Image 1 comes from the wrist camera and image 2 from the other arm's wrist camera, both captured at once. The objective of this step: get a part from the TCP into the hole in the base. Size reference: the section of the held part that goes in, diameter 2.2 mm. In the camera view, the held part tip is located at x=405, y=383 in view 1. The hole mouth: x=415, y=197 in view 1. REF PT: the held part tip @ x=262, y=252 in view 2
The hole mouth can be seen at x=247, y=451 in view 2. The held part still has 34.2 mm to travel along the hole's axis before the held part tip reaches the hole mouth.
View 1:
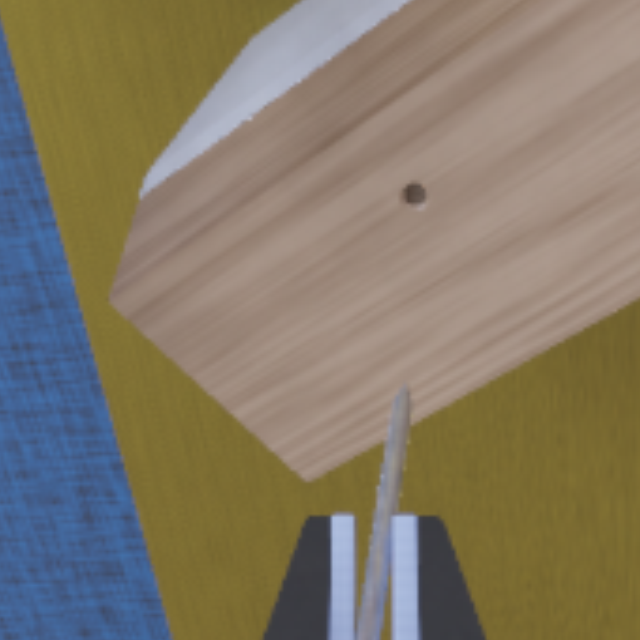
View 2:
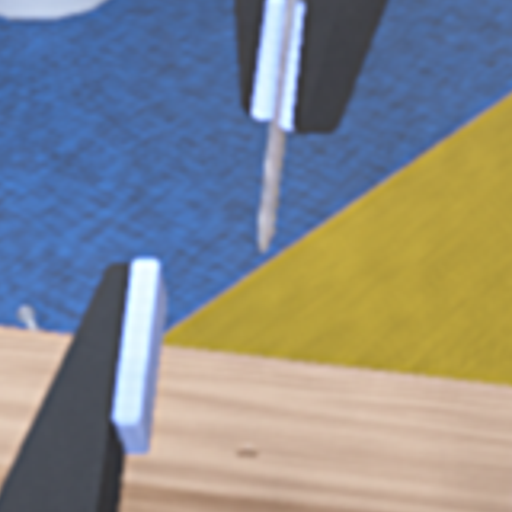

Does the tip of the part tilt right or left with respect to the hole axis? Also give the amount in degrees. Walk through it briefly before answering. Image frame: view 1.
Tip at x=405, y=383
30 mm back along its center line: x=373, y=599
If it were straight, that would be at x=395, y=591
The difference has a component of 21.6 px left
At about 10.81 px/mm, that's 21.6 / 10.81 = 2.0 mm
Its rear end leans asin(2.0 / 30) = 4° that way, so its tip points right
Answer: right, 4°

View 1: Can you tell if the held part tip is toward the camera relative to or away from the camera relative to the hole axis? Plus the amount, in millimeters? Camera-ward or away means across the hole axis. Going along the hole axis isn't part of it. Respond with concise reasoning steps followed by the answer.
View 1: tip at x=405, y=383, hole at x=415, y=197
View 2: tip at x=262, y=252, hole at x=247, y=451
Let g be the gap along the axis, d the offset away from view 1's camera, and s the offset to the right in view 1
s ≈ -0.1 mm
In view 1 it looks 19.7 mm out along the axis: 0.53 g + 0.85 d = 19.7
In view 2 it looks 29.1 mm out along the axis: 0.84 g + 0.35 d + 0.43 s = 29.1
Solving: g = 33.8 mm, d = 2.1 mm
Answer: away, 2.1 mm

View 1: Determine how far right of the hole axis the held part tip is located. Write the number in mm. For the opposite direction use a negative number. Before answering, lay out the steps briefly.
Tip at x=405, y=383, hole at x=415, y=197
Gap along the axis ≈ 34.2 mm
Pushed straight in, it lands at x=414, y=209
Its miss has a component of 0.8 px left
Scale that way ≈ 8.02 px/mm
Offset = 0.8 / 8.02 = 0.1 mm
Answer: -0.1

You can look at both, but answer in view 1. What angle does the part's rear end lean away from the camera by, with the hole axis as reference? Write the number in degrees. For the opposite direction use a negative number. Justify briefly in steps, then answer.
If it were straight, the part would be seen about 40° from end-on
It's seen about 42° from end-on
Its rear end leans 42 - 40 = 2° away from the camera, so its tip points toward the camera
Answer: 2
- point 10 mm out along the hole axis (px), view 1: x=413, y=242
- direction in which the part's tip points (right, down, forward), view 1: [0.11, -0.72, 0.69]
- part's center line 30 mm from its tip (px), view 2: x=285, y=61
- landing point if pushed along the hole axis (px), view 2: x=256, y=447
